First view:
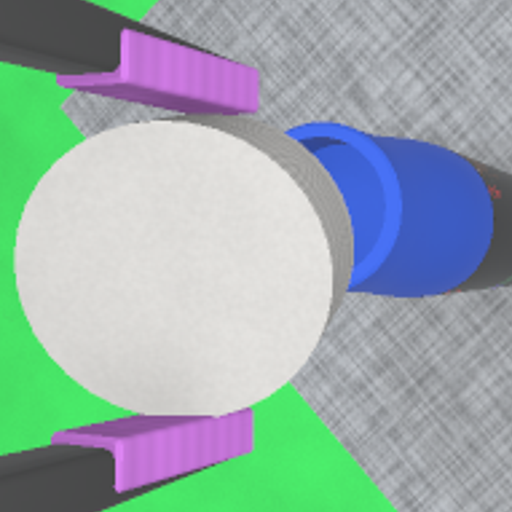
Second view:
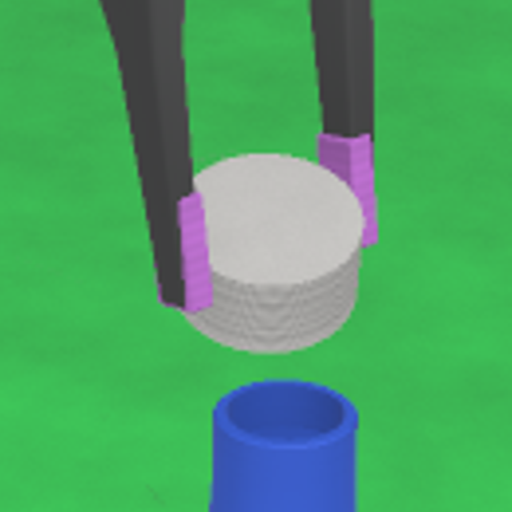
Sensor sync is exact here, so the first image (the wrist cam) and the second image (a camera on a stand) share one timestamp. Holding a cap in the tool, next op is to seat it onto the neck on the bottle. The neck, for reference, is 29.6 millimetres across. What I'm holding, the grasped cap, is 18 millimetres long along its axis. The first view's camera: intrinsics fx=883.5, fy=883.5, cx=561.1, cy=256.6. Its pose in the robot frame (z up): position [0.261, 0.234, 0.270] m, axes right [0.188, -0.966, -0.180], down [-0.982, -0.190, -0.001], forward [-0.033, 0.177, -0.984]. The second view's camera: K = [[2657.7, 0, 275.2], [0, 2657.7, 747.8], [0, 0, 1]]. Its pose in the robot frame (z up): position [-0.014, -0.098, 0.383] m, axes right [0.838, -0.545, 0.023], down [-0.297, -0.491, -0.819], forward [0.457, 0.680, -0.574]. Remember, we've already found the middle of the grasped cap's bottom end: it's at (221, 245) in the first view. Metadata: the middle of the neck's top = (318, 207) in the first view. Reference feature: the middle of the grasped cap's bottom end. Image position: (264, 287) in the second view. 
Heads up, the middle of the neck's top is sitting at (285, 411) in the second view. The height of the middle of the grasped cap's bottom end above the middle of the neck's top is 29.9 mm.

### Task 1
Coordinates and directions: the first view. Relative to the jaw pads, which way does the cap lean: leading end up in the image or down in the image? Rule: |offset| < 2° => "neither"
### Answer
Up
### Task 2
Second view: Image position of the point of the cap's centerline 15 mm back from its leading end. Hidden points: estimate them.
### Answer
(268, 230)
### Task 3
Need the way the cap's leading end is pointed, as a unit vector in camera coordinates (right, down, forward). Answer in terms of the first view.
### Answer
[-0.08, -0.21, 0.97]
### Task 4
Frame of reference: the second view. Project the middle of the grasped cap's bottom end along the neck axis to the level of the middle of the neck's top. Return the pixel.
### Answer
(261, 422)
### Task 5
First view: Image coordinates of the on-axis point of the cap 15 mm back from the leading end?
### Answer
(185, 269)
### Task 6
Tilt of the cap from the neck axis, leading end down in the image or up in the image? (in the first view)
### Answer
Up
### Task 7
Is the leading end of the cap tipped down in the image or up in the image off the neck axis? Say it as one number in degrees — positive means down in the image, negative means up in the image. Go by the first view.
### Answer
-11
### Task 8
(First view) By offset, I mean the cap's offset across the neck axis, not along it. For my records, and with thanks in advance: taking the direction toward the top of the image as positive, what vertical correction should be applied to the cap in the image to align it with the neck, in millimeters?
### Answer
+6.8 mm
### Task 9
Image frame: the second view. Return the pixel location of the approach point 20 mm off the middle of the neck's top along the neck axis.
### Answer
(288, 322)
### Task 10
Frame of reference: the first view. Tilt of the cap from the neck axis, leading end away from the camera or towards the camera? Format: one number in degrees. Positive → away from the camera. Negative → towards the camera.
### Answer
16
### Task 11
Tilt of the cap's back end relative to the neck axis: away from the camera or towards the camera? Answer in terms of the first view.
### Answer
Towards
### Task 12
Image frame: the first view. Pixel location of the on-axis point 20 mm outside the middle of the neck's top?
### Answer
(257, 200)
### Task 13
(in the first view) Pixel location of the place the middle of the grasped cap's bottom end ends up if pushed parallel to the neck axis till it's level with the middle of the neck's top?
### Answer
(318, 247)
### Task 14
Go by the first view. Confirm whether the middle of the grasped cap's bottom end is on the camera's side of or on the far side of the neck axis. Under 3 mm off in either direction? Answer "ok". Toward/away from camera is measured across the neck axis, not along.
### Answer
ok
